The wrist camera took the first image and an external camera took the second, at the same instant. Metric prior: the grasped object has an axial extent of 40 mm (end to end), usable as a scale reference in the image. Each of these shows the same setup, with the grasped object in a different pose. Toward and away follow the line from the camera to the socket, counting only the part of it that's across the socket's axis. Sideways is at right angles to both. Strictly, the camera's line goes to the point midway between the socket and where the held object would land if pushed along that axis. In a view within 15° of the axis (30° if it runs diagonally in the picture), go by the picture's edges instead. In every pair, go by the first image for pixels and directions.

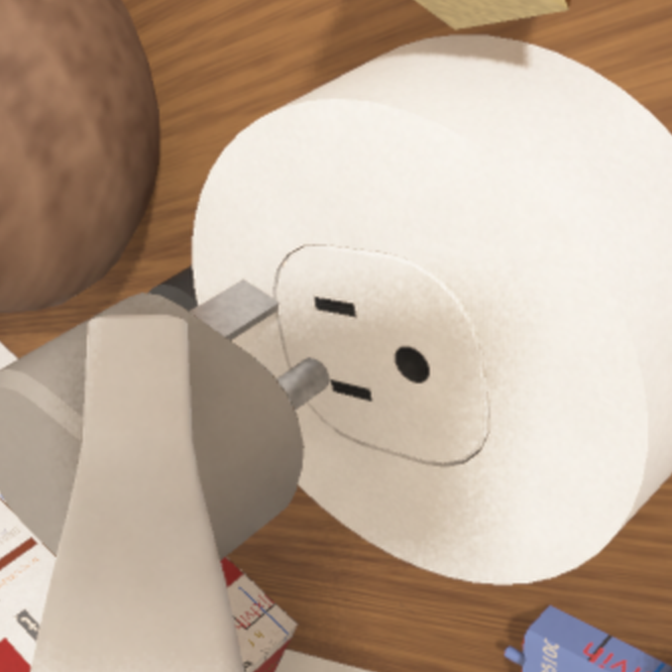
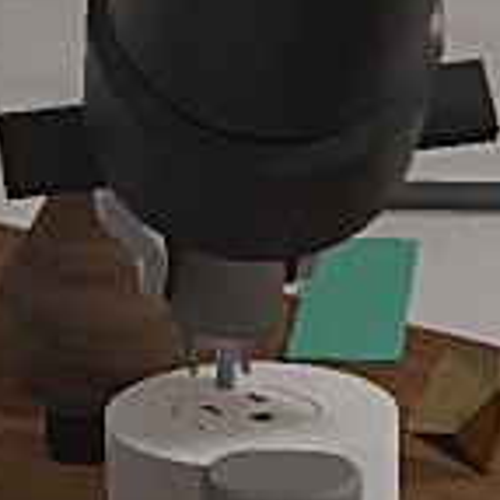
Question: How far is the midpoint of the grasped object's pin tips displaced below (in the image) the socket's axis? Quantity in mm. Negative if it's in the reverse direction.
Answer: -7.7
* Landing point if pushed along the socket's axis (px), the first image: x=303, y=334

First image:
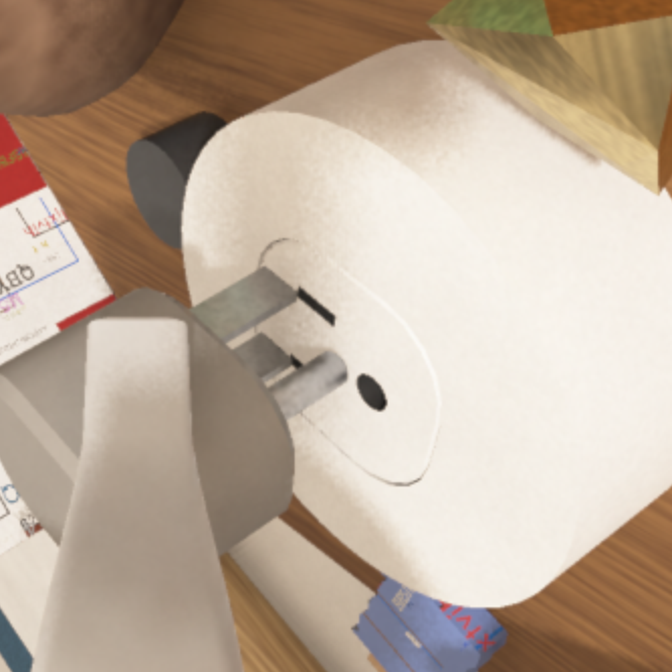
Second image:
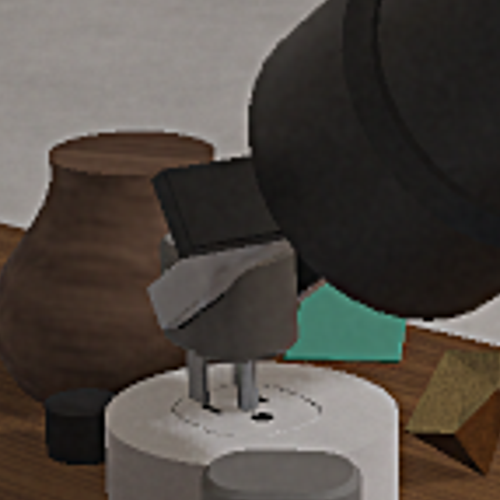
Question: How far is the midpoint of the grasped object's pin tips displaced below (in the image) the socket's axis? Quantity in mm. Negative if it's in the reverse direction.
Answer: -4.9
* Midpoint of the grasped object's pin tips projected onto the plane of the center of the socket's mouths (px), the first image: x=308, y=337

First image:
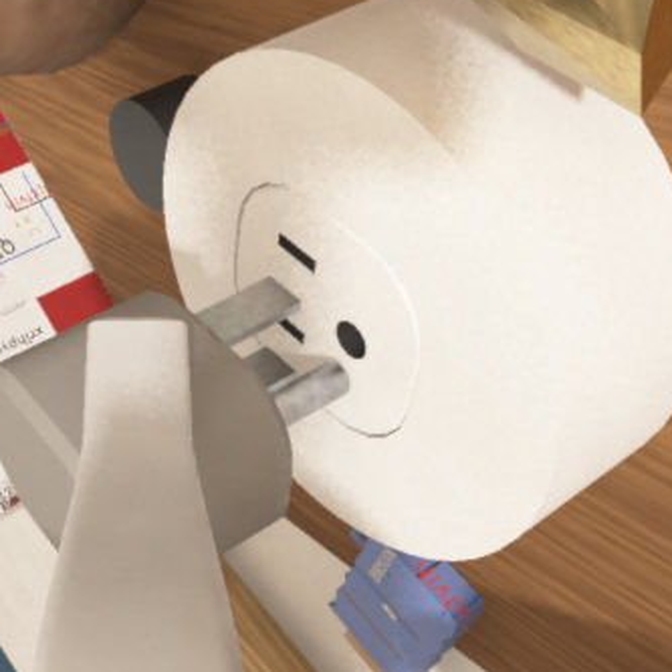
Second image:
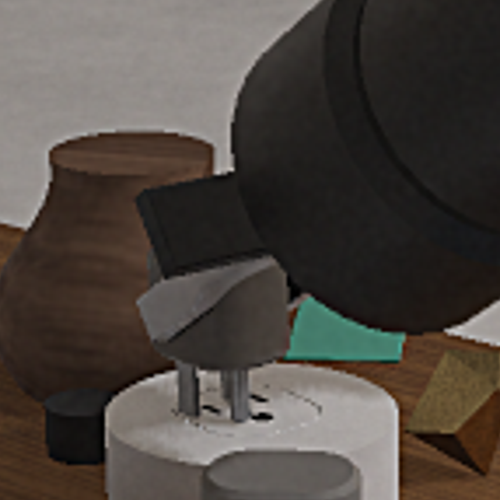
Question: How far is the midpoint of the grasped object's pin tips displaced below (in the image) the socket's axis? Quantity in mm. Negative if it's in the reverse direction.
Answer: 3.6
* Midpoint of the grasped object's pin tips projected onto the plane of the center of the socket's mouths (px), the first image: x=312, y=348
